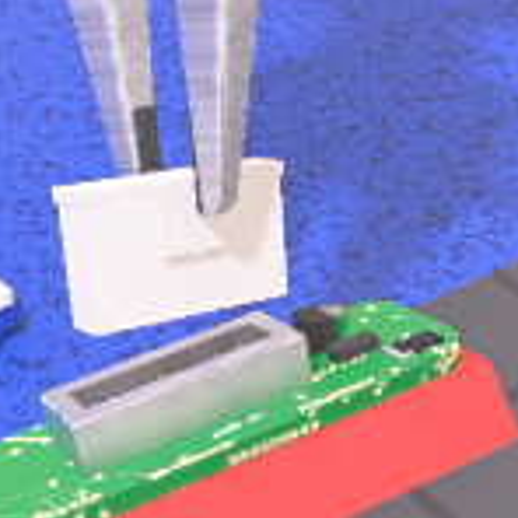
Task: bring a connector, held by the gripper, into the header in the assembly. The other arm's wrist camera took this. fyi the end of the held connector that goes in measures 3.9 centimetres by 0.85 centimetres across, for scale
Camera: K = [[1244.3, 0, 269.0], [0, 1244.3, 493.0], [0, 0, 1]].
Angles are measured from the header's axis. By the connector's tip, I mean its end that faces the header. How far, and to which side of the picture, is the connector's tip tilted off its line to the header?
7° to the left
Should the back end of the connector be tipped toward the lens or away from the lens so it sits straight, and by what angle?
Toward the lens, 9°
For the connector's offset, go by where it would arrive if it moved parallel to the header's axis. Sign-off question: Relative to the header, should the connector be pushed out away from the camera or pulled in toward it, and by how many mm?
Out away from the camera, 8.5 mm
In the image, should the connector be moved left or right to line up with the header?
Left
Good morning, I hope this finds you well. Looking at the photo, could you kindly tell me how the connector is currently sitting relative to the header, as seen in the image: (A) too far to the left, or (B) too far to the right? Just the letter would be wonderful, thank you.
B
